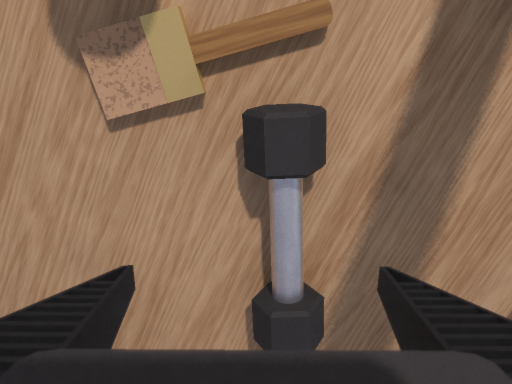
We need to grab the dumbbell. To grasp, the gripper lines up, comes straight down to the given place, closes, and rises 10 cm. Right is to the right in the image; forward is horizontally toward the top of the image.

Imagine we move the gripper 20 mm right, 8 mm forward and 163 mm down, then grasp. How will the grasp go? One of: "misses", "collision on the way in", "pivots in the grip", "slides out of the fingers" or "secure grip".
pivots in the grip

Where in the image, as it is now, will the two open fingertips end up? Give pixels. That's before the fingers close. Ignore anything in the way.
(228, 146) and (343, 147)

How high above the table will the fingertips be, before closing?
19 mm
